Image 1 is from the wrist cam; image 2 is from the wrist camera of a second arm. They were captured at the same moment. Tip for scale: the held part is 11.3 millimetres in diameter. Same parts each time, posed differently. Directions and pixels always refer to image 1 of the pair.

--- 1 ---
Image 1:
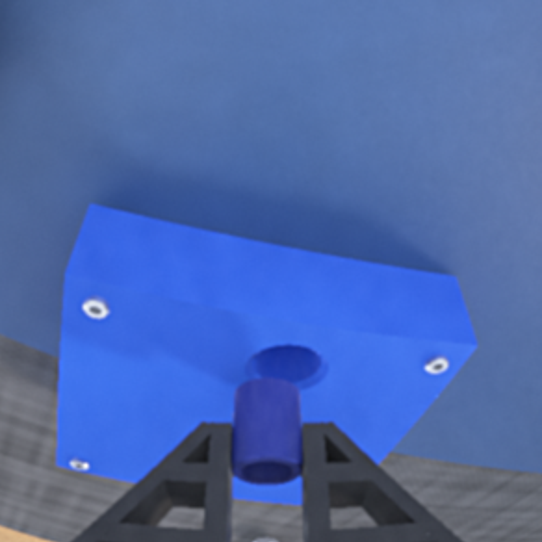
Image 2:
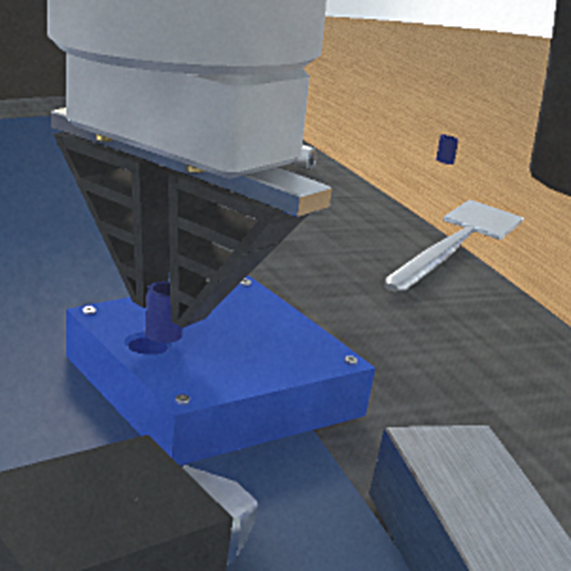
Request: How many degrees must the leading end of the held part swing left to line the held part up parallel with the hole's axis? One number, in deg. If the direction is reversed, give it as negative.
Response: 0
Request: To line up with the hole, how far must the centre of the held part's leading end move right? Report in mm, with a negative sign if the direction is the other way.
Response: +3
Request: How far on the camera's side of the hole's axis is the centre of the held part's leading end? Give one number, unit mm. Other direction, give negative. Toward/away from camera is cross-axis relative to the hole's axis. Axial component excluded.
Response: -3
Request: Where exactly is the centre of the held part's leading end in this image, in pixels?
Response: [267, 395]

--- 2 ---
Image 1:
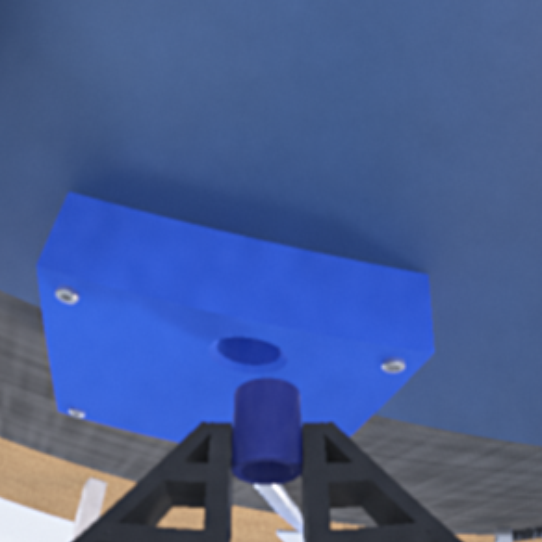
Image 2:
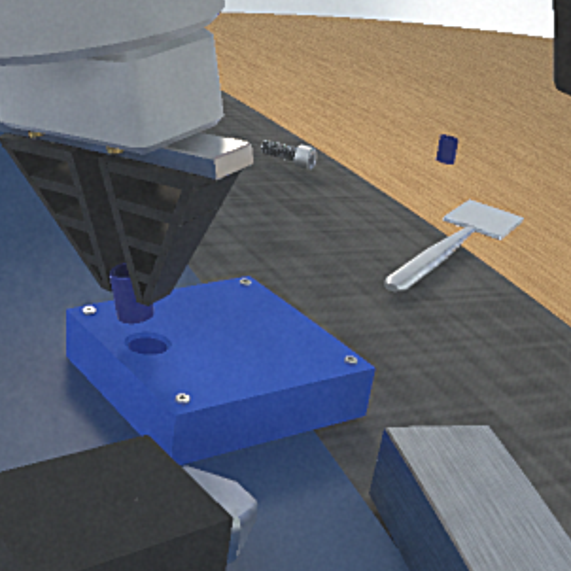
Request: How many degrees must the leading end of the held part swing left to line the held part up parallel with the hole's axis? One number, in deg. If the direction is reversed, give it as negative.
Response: -5
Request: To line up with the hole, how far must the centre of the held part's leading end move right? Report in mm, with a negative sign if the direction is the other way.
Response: -4
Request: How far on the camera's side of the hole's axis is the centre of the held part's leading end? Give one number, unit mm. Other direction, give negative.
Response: +2
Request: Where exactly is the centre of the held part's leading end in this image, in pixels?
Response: [267, 395]

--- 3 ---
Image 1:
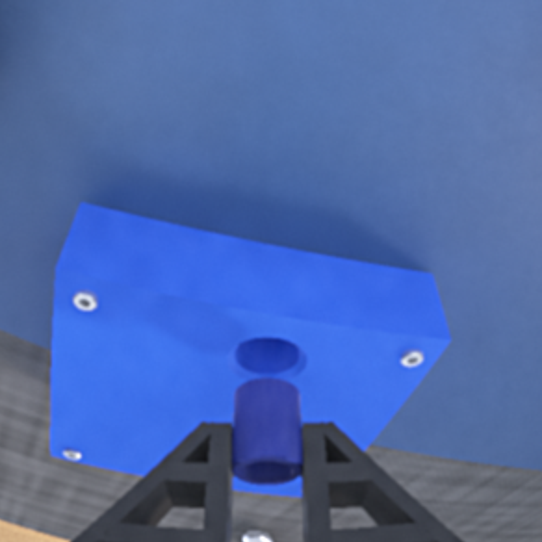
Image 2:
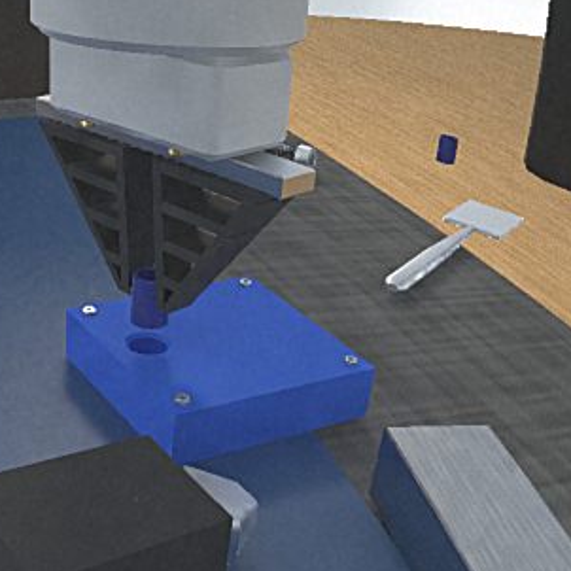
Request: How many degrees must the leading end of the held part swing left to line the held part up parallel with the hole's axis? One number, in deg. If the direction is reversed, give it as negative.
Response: 0
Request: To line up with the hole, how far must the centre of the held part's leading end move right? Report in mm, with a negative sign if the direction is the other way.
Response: 0
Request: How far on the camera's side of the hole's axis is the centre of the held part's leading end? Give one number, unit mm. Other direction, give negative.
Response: 0
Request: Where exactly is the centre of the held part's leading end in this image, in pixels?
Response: [267, 395]

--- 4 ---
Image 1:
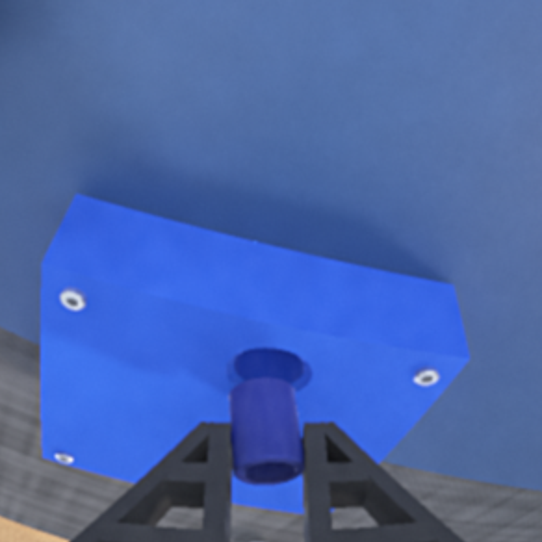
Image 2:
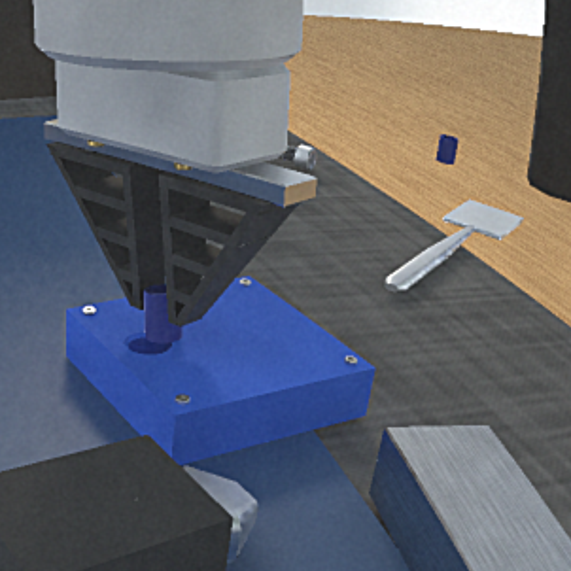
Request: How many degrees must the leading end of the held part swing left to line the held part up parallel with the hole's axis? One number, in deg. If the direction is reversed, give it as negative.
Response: -9
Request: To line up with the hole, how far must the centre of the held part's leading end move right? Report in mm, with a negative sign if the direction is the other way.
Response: +1
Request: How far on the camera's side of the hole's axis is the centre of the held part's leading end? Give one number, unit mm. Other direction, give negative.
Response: -6
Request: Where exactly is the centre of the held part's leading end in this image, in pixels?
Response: [261, 395]

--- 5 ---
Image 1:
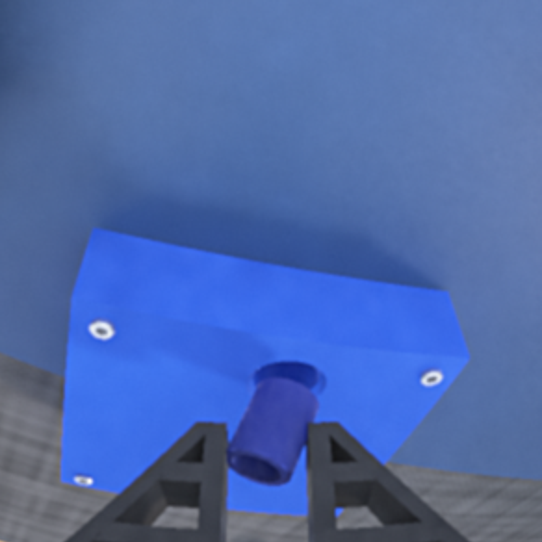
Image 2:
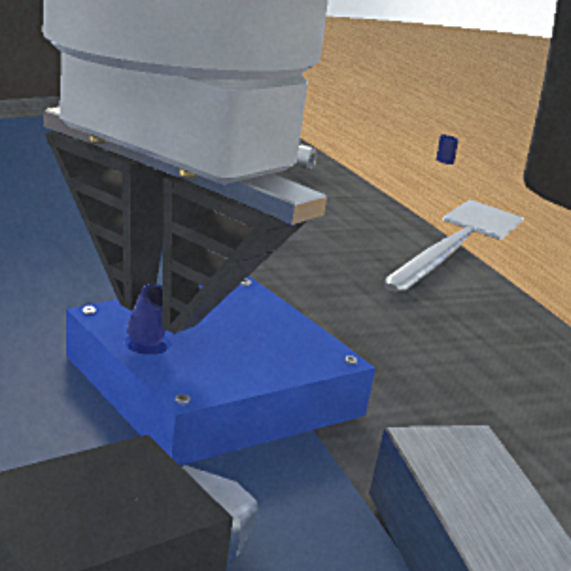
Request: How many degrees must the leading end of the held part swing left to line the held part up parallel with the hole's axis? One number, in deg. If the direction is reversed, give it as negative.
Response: +21
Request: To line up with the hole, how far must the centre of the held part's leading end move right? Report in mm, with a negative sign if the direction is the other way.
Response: 0
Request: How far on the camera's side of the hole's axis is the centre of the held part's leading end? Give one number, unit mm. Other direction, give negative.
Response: +2
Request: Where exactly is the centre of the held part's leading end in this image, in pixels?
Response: [287, 398]
